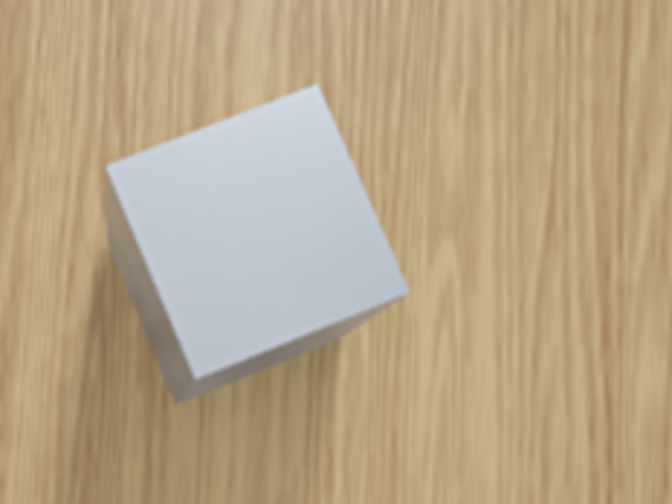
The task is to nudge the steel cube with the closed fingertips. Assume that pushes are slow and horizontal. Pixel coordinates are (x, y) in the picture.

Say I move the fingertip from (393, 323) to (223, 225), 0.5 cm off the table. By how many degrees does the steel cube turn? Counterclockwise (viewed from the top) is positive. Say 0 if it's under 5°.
16
